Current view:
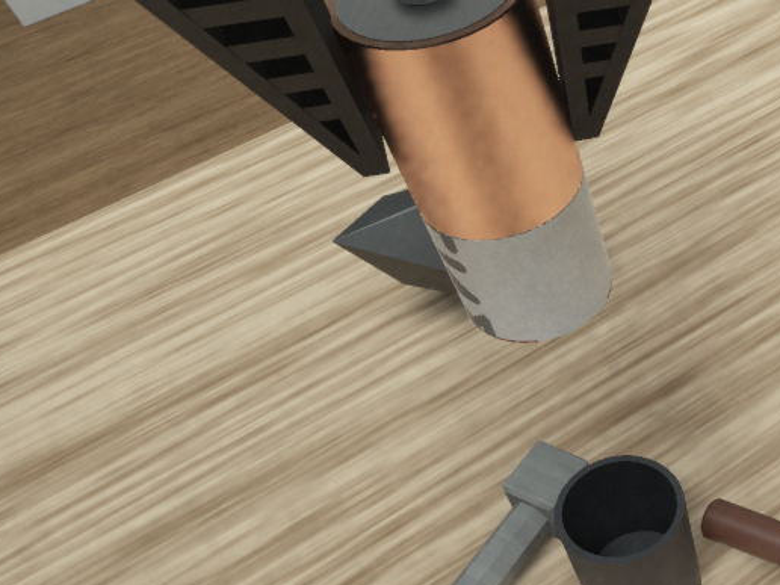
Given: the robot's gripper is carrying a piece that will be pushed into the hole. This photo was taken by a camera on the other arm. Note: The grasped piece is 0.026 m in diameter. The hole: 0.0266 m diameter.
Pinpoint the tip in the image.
[539, 289]

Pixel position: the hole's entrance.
[619, 507]

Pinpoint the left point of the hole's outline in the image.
[563, 525]

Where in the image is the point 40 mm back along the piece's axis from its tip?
[455, 64]

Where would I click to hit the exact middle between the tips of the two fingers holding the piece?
[477, 132]

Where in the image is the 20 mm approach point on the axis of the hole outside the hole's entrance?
[602, 454]

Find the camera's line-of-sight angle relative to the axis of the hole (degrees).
36.0 deg

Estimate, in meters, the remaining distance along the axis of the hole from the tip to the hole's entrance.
0.060 m

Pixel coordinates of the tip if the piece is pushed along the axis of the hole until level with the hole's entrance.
[606, 488]

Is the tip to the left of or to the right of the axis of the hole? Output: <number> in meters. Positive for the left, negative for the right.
0.001

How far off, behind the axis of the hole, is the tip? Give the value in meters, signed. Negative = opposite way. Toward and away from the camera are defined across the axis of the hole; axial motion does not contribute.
0.006

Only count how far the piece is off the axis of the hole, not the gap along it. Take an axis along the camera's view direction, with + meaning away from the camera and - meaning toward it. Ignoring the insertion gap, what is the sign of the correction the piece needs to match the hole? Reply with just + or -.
-

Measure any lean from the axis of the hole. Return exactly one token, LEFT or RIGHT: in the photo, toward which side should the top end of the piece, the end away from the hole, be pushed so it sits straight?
RIGHT

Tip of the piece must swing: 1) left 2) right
1
